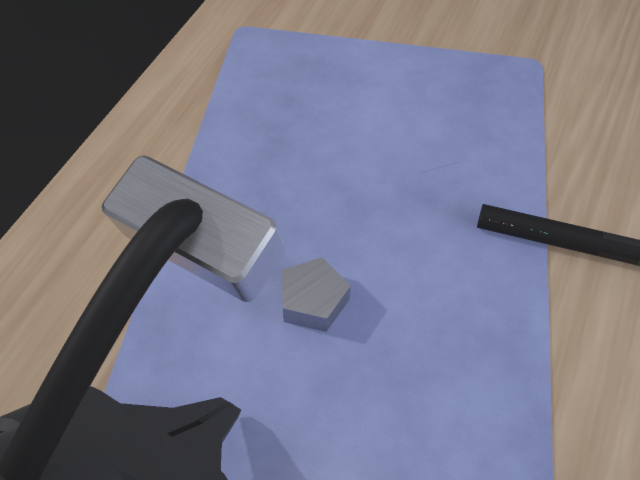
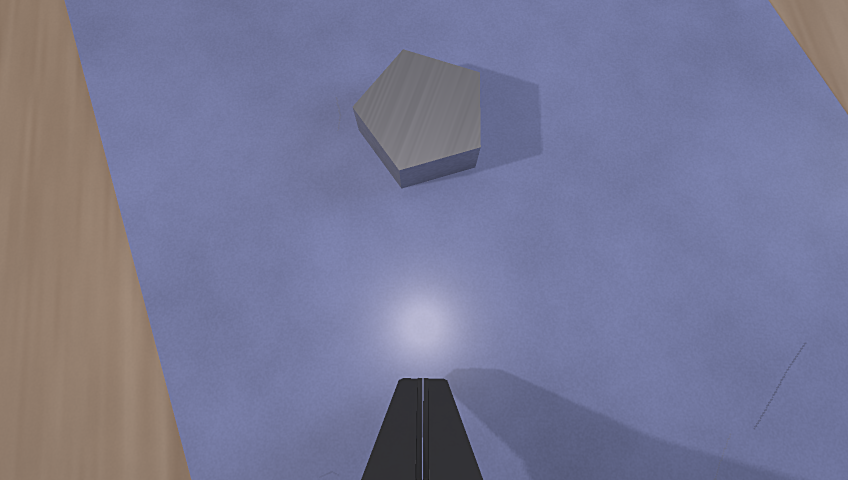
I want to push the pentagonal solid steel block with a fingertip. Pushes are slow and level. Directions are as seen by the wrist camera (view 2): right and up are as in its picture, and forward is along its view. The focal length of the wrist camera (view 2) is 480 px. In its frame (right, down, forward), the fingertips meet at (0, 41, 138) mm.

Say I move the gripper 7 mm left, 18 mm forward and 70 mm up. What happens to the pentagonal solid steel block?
It slides, and turns clockwise by about 10° (seen from above).

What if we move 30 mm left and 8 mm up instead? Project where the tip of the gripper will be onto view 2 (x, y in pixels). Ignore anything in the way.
(319, 354)

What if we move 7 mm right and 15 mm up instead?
(447, 330)

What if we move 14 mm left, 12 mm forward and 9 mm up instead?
(379, 341)

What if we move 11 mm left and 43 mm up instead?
(385, 233)

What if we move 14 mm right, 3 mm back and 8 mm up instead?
(472, 358)
